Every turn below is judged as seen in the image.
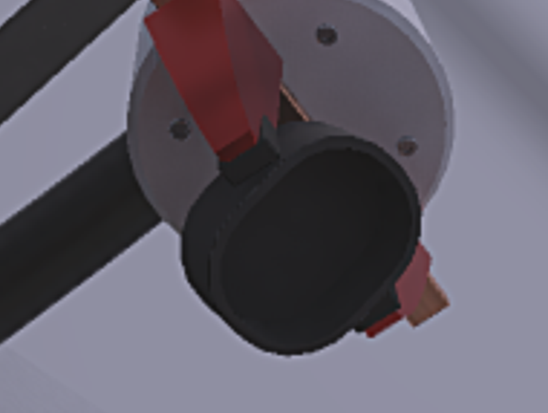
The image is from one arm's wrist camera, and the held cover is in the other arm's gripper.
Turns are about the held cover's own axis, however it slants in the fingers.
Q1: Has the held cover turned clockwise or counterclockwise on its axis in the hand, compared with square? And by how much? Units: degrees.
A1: 4.9 deg counterclockwise
